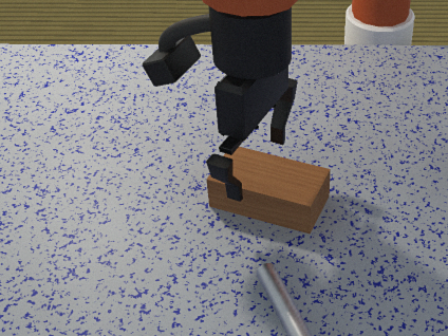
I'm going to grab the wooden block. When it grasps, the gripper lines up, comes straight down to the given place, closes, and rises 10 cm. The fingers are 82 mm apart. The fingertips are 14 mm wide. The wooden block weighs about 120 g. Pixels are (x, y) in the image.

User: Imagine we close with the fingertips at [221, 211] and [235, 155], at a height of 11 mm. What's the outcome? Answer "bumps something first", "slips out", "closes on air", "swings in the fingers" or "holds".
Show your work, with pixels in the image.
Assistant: Way in: clear.
The fingers overlap it by 24 mm from their tips.
Width at the pads: 57 mm
Once gripped, the pads press on it about 10° from head-on.
Weight: about 120 g
Center of mass: [269, 188], 43 mm horizontally from the middle of where it's gripped
The pads can hold that.
Answer: holds
